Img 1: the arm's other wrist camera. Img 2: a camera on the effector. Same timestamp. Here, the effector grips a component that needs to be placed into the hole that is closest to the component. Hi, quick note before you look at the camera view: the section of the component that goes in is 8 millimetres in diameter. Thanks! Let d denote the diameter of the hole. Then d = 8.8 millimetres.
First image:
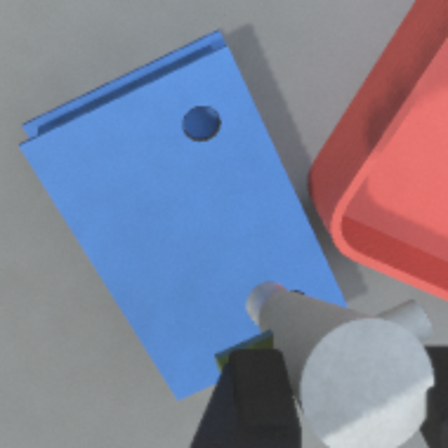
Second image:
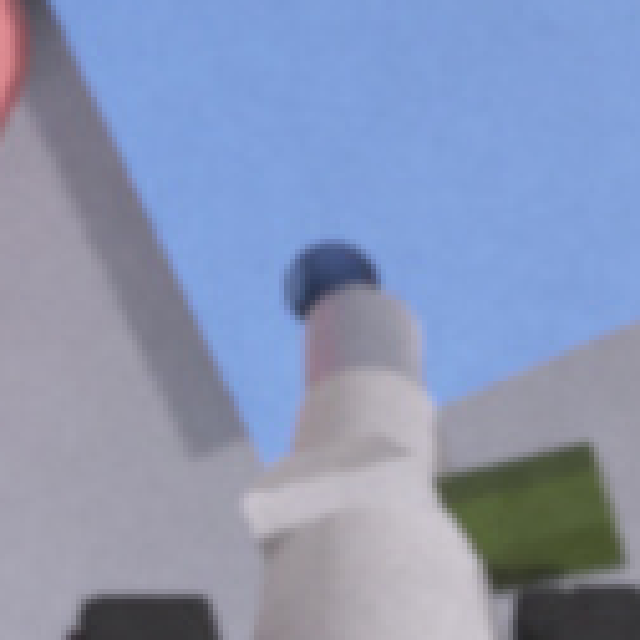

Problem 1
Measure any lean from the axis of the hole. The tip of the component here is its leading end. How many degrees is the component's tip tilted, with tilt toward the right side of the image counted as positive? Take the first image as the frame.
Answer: -9°
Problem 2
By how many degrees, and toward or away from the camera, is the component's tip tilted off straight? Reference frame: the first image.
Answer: 21 degrees, away from the camera.
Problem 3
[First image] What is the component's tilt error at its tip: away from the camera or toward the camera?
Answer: The tip is off by 21° away from the camera.
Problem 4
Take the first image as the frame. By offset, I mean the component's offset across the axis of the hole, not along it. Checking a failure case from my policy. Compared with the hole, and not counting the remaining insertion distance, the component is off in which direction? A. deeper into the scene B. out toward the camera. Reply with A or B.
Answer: A
